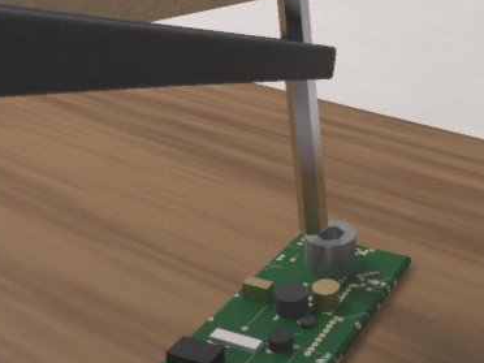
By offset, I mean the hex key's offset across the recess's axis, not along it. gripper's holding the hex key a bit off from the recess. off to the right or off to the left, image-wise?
to the left
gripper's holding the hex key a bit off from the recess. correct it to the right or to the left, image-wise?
to the right
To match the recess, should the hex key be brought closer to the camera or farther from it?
Farther
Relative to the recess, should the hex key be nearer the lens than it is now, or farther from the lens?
Farther
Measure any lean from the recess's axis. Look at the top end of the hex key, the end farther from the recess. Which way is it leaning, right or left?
Left
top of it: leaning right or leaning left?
left
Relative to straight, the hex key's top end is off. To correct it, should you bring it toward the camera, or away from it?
toward
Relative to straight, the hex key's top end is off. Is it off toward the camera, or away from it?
away
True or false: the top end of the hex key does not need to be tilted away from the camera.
True
